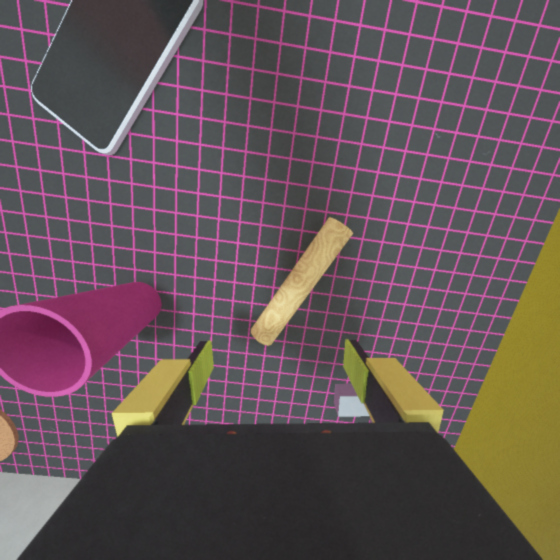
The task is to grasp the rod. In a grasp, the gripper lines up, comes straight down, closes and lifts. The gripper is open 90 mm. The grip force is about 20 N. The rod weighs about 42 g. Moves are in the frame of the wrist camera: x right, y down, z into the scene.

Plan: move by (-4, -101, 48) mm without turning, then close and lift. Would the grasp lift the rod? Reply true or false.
false

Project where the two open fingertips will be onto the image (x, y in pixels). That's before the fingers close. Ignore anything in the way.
(226, 225) and (323, 225)

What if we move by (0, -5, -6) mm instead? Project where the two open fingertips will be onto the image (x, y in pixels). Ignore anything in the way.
(209, 350) and (347, 349)

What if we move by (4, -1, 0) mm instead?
(219, 351) and (350, 351)

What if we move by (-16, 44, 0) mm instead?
(190, 417) and (321, 416)

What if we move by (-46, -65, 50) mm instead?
(182, 264) and (278, 264)

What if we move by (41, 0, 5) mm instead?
(272, 351) and (398, 350)

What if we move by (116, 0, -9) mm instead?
(389, 358) and (528, 357)
